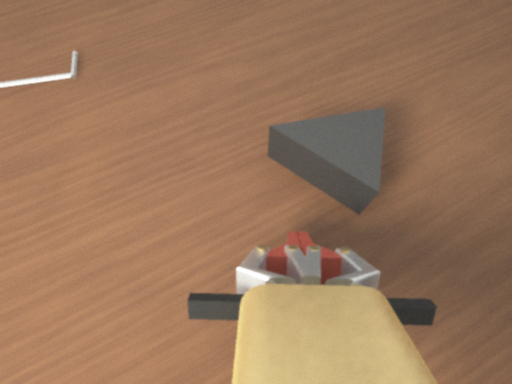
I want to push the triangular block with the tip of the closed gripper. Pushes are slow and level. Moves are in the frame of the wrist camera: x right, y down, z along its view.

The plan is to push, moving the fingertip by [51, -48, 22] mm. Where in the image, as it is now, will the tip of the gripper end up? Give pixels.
[370, 168]

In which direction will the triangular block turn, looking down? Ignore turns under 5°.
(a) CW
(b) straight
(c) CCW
c
